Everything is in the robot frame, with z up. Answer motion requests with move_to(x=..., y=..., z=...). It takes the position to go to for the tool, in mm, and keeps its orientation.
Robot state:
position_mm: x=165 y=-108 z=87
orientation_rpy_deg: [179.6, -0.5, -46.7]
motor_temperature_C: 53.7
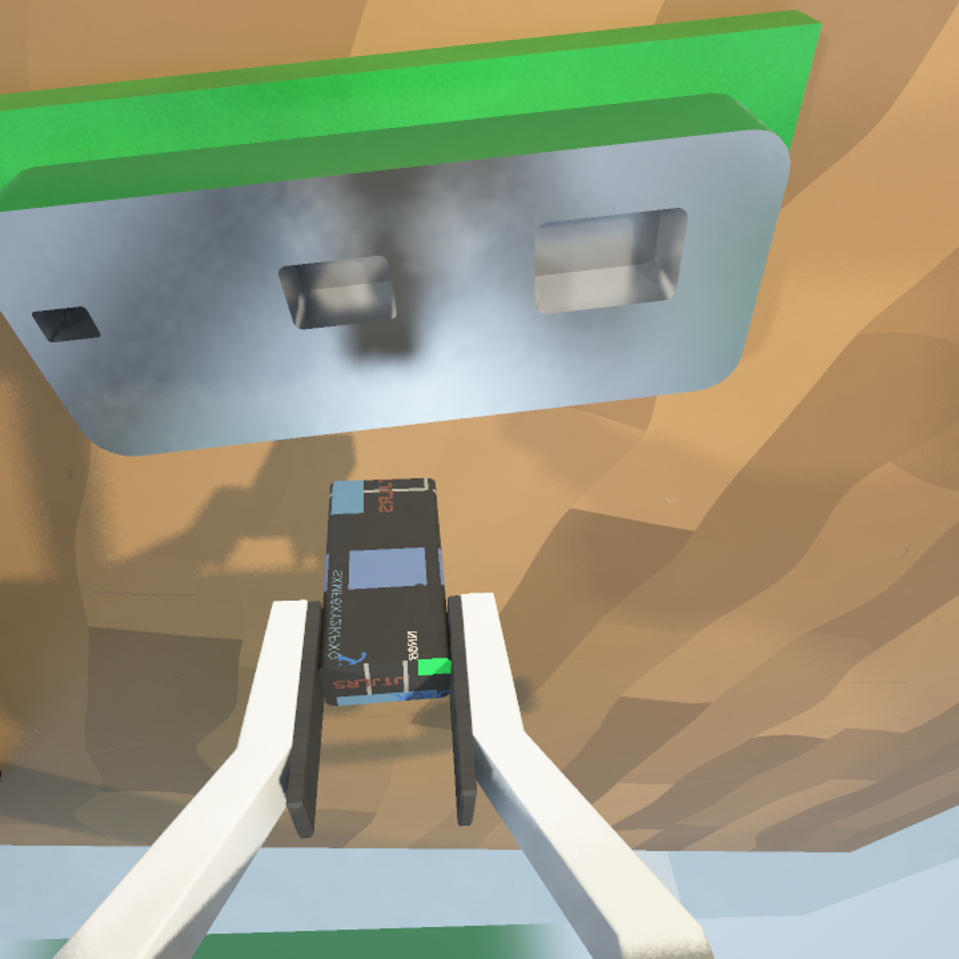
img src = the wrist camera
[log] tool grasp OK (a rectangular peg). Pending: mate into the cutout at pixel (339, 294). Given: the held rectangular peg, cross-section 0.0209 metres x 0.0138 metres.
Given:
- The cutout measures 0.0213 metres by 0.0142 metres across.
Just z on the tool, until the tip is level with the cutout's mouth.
move_to(x=165, y=-108, z=60)
